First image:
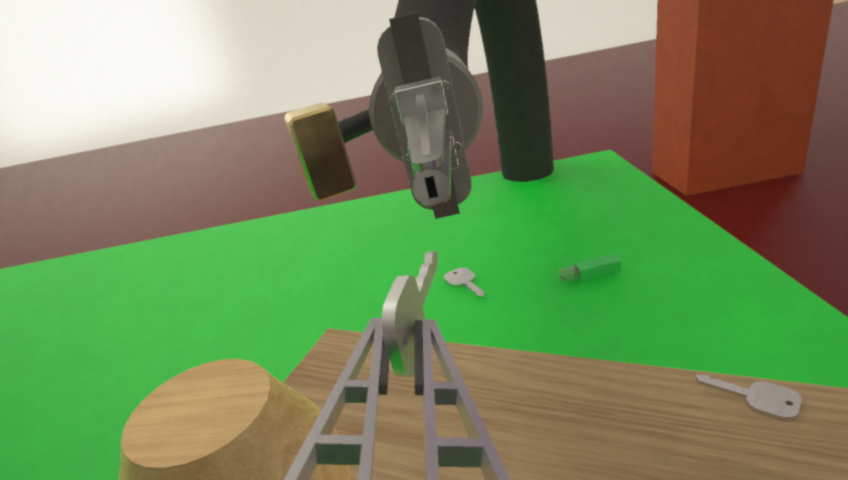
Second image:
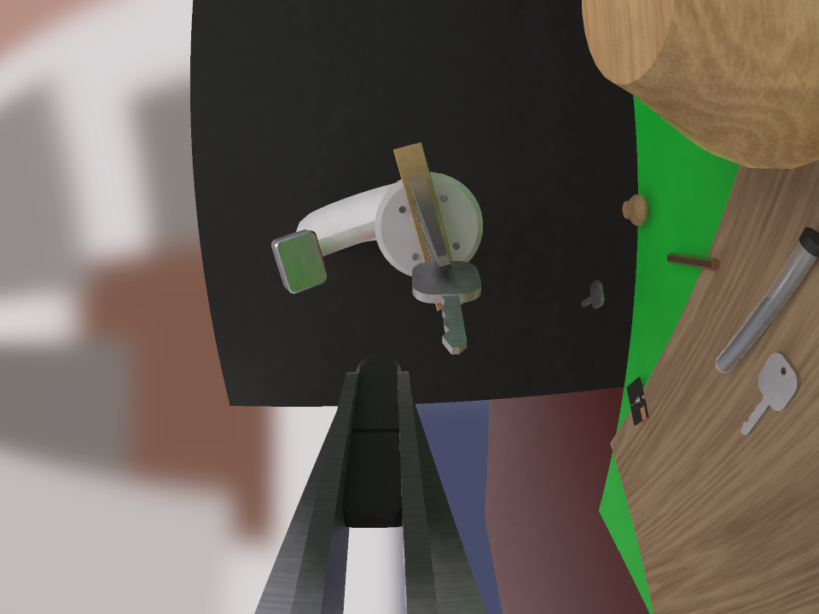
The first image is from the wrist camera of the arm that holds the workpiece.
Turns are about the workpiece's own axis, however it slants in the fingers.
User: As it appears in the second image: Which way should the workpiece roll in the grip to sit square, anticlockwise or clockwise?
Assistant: Anticlockwise
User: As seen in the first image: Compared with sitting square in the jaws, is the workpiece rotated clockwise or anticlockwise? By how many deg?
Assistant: Anticlockwise, 14°
